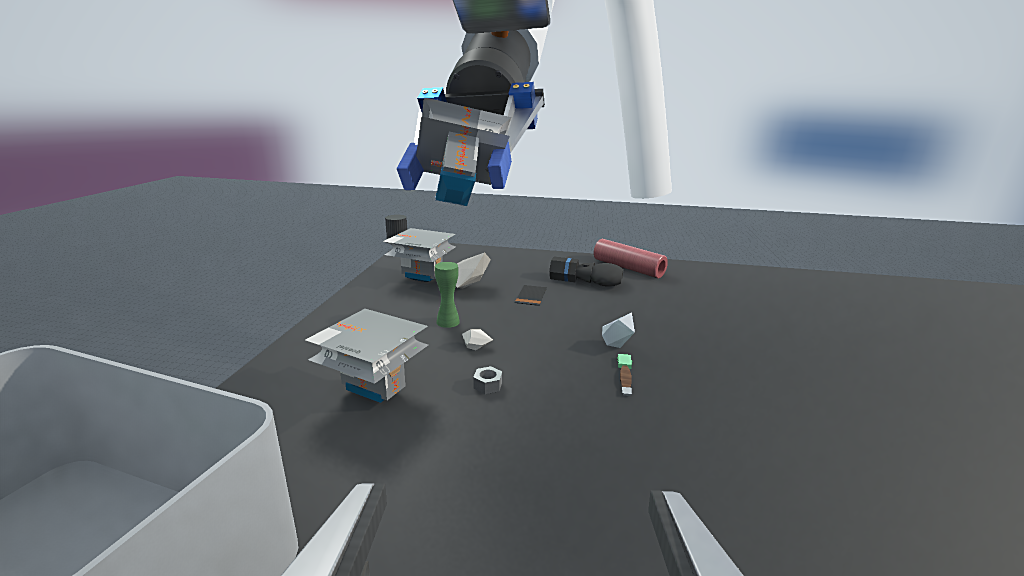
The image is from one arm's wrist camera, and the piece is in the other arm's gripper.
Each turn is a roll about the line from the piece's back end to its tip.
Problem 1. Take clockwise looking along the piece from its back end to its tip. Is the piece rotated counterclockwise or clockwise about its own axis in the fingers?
Counterclockwise
